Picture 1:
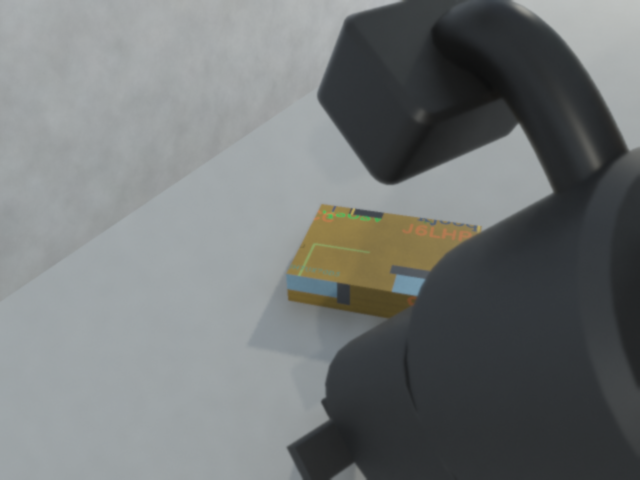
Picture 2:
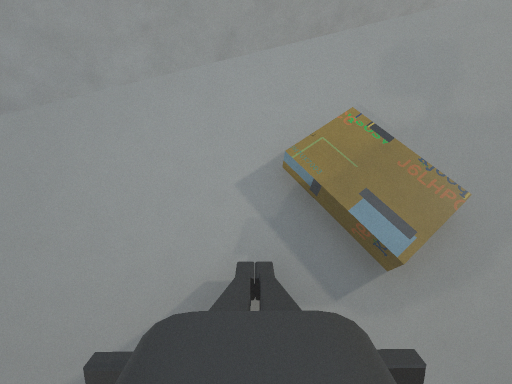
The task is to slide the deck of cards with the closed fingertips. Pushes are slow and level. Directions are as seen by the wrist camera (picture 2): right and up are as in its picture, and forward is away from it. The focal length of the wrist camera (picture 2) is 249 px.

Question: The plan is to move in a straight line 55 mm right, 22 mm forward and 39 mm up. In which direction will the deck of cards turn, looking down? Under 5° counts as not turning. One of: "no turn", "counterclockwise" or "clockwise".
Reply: no turn
